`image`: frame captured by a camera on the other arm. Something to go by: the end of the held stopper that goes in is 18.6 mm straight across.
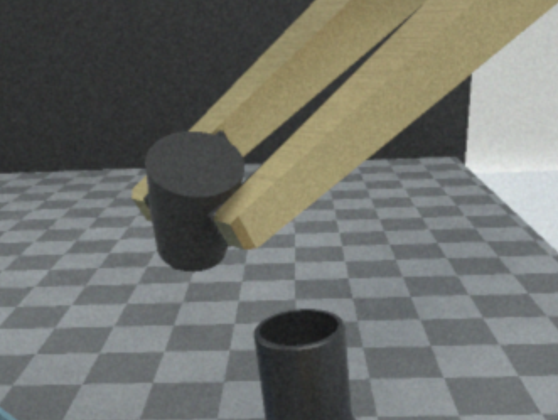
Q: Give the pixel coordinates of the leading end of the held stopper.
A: (191,245)
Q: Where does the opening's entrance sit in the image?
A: (298,327)
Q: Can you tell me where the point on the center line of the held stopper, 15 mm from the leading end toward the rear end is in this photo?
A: (194,195)
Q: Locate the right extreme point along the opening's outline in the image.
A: (337,321)
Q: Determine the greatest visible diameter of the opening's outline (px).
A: 79
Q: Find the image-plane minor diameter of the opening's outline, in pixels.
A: 34
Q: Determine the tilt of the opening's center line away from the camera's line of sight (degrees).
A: 65
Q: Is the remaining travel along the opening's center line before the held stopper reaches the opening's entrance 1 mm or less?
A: No
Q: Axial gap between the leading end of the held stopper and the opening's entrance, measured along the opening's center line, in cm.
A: 2.38 cm
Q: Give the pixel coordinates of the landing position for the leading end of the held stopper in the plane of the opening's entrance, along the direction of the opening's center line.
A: (207,339)
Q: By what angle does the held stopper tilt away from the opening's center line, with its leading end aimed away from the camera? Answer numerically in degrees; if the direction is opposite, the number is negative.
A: 28
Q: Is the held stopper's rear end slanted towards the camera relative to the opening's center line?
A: Yes
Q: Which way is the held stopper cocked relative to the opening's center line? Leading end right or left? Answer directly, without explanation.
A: Left
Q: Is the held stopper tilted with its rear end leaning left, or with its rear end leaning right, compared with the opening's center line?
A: Right
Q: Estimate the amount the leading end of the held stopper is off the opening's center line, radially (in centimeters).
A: 2.19
